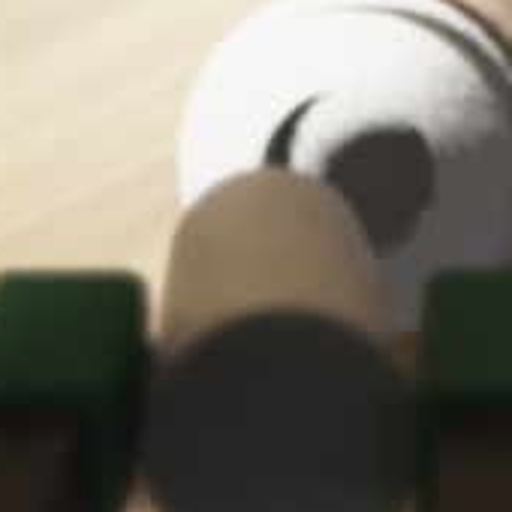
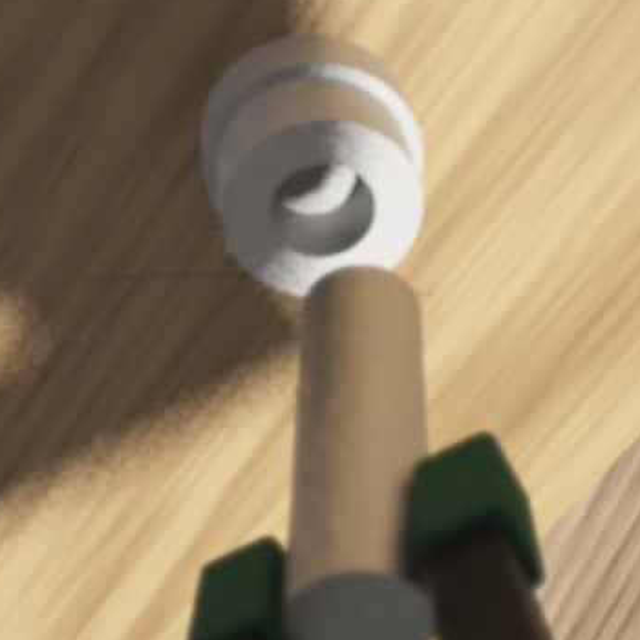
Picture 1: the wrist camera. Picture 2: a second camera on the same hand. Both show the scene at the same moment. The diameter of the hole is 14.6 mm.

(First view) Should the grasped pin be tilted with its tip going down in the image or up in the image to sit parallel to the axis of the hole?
down
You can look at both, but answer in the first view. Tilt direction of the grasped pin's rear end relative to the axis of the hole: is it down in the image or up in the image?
down
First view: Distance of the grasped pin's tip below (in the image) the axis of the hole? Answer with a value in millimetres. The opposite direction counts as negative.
2.9
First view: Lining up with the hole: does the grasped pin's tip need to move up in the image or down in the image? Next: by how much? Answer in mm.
up, 2.9 mm
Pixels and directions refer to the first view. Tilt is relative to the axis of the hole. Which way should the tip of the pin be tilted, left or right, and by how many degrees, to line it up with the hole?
Right, 7 degrees
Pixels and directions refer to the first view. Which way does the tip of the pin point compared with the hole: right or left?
Left
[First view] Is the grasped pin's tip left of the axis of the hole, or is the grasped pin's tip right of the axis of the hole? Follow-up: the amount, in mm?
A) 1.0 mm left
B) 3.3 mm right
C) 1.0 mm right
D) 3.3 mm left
D
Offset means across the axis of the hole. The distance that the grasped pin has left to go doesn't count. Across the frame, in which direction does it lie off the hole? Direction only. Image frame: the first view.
left
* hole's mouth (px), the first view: (347, 176)
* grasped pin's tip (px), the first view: (268, 265)
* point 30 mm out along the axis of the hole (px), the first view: (317, 222)
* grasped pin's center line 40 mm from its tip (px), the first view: (279, 402)
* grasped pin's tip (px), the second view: (361, 313)
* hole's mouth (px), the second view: (322, 211)
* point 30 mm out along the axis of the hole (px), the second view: (346, 338)
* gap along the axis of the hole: 31.0 mm
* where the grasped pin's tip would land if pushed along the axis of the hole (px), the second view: (334, 184)
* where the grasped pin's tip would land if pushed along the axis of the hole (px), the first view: (306, 211)
